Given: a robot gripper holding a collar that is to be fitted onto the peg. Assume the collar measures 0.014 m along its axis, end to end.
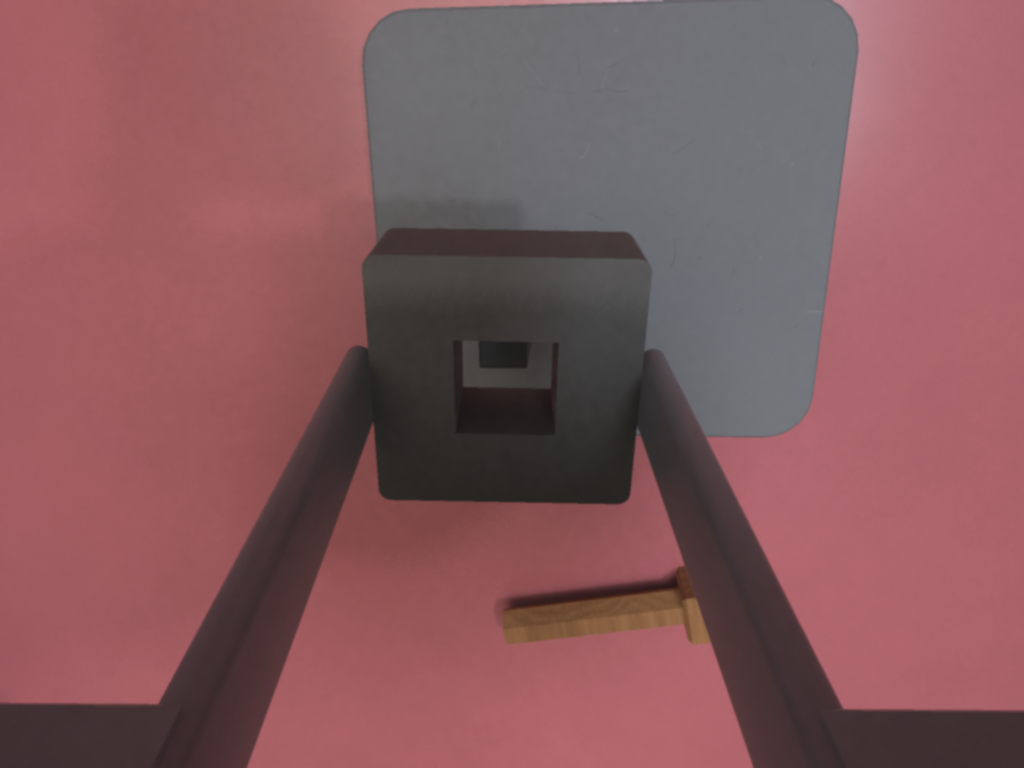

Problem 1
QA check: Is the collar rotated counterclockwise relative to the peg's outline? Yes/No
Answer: No
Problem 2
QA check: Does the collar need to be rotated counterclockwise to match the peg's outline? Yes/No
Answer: Yes
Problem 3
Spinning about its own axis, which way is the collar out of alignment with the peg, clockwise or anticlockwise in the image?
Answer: It's out clockwise.
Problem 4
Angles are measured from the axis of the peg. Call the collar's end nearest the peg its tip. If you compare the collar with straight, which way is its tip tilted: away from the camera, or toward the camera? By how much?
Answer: Toward the camera, 3.8 degrees
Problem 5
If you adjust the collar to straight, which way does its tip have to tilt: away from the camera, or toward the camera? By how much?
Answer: Away from the camera, 3.8 degrees
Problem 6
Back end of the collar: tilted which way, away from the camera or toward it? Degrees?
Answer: Away from the camera, 3.8°
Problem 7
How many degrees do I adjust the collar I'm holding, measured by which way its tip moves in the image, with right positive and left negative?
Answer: 4.6°
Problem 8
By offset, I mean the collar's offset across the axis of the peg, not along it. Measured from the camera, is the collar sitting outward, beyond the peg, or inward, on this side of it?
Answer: Inward
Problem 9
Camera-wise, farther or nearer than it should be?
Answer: Nearer
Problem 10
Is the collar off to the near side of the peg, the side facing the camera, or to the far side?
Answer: near
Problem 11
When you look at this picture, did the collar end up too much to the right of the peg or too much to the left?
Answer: right
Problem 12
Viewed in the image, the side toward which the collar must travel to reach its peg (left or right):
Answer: Left
